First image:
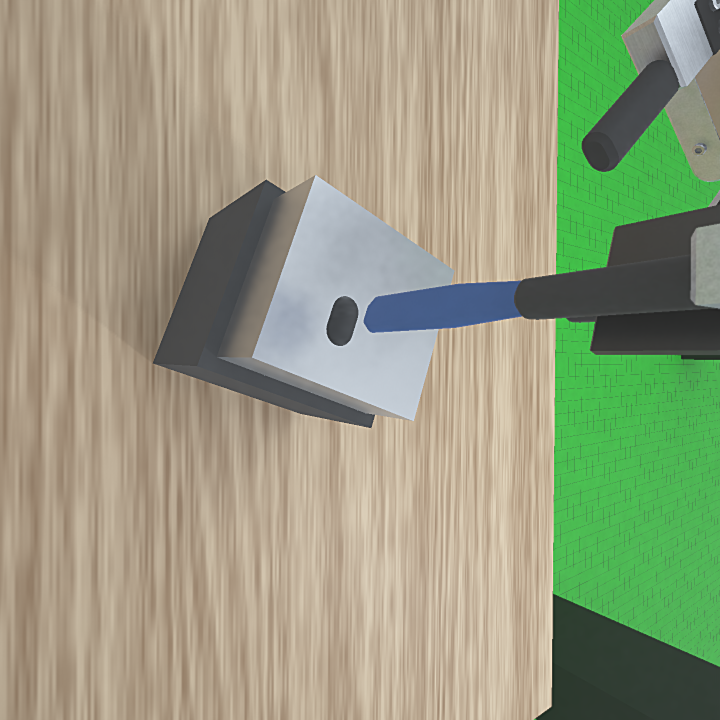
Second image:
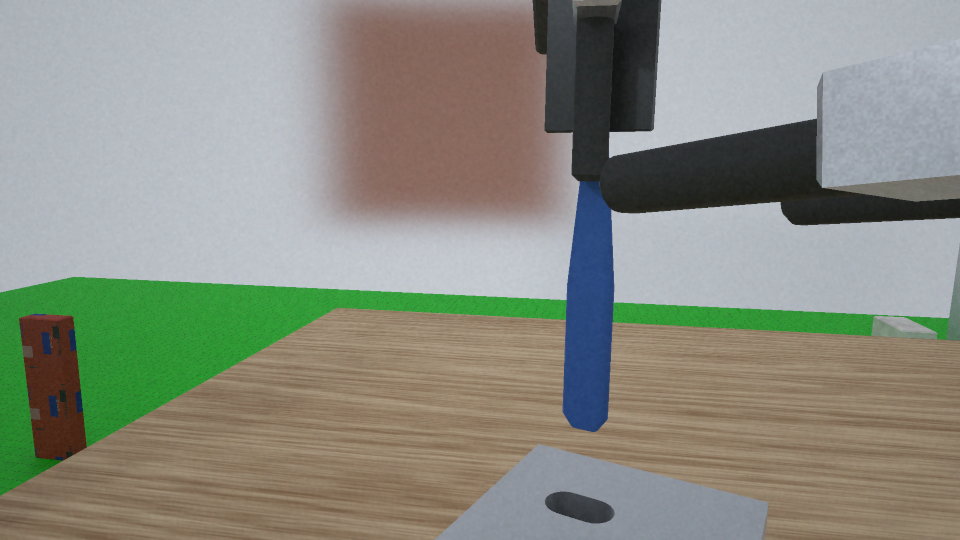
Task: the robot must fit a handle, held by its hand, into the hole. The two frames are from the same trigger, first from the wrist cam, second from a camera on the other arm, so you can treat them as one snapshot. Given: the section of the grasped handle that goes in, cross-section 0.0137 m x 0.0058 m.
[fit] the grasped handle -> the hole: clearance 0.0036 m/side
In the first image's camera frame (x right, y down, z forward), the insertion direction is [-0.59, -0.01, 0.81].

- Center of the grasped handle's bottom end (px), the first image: [369, 315]
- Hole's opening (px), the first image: [342, 321]
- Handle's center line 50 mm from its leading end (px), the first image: [477, 303]
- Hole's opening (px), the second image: [579, 506]
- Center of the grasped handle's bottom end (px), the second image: [584, 427]
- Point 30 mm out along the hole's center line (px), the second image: [583, 410]
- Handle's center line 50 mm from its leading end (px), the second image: [591, 260]
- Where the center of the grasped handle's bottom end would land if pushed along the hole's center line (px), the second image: [581, 499]
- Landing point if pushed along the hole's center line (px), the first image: [334, 319]

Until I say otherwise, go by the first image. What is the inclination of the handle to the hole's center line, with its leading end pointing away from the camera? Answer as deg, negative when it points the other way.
0

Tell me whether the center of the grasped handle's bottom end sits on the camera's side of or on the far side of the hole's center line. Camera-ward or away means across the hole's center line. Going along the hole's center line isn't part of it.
Camera's side

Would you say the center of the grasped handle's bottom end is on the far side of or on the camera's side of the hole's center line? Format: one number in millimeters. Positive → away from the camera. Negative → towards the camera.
-3.9

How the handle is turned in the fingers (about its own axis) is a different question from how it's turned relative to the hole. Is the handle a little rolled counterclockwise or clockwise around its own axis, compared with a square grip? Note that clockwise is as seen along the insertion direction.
Clockwise
